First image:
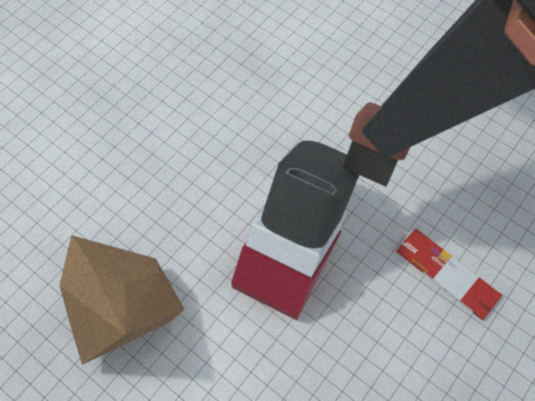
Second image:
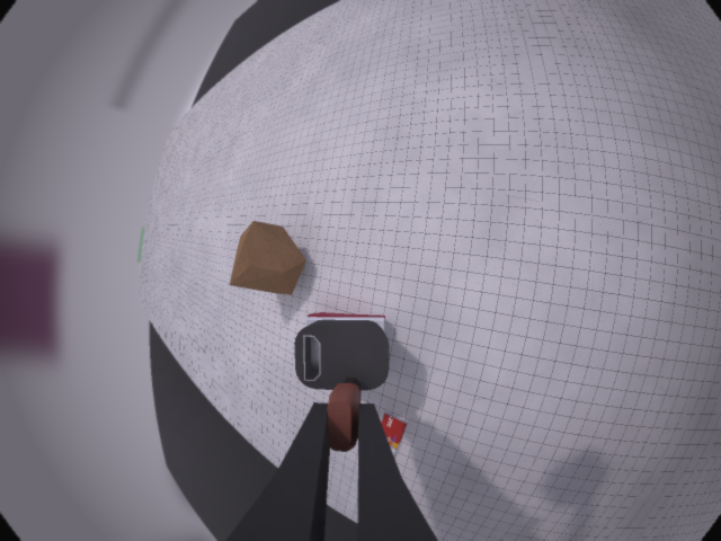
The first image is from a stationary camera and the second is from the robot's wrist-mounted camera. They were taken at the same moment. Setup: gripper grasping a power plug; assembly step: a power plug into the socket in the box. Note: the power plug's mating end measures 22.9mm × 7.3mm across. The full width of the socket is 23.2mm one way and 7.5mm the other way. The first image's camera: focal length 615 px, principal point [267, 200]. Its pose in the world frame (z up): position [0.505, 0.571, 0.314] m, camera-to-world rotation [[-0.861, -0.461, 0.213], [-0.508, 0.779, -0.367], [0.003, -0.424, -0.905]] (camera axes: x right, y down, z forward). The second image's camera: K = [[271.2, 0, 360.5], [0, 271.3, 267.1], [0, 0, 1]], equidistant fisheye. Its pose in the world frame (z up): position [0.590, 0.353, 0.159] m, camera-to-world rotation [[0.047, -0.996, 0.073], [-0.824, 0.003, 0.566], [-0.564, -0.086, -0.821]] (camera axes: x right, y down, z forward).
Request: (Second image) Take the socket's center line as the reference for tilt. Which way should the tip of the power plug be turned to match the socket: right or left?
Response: Left
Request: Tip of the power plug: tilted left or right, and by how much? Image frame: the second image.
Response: Right by 8°
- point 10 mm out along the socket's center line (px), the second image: [308, 363]
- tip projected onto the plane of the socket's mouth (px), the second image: [354, 396]
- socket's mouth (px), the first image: [312, 180]
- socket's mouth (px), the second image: [312, 358]
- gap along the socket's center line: 3.2 mm
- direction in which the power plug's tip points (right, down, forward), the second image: [0.15, 0.11, 0.98]
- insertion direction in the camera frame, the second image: [0.00, 0.10, 0.99]
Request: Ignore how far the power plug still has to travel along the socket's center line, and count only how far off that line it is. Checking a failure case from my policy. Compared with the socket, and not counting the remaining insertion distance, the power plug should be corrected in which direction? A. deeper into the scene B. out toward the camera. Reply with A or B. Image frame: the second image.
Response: B
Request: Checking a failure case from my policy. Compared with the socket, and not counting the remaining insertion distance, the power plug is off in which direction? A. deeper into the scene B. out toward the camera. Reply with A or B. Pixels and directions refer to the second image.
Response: A
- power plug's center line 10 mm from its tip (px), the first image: [372, 157]
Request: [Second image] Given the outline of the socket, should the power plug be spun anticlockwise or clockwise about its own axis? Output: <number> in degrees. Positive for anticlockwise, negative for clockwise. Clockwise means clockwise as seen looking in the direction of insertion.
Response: 0
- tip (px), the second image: [354, 398]
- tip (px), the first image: [366, 173]
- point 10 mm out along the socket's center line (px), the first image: [318, 161]
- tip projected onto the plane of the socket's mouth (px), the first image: [363, 179]
